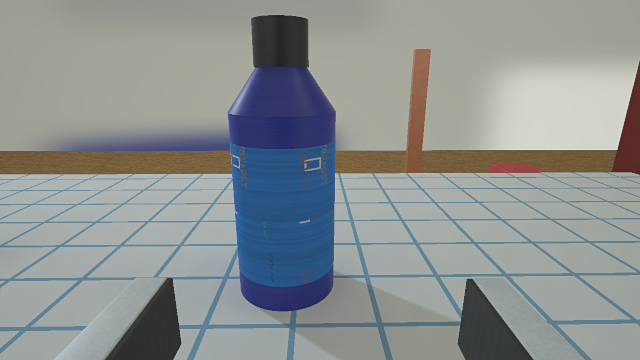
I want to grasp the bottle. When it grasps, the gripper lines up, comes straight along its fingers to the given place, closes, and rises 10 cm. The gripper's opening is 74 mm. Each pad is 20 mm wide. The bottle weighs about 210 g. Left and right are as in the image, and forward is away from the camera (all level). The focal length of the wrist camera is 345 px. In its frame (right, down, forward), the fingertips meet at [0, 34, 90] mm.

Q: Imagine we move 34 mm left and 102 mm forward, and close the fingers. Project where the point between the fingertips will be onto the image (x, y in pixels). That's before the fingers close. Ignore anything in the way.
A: [256, 190]

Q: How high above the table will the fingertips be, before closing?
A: 61 mm

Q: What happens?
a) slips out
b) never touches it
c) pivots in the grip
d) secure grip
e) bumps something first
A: e

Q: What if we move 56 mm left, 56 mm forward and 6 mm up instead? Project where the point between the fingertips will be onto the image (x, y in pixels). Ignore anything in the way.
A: [184, 211]

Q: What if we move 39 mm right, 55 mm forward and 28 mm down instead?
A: [409, 284]

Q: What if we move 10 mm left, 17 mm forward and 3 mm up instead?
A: [287, 268]
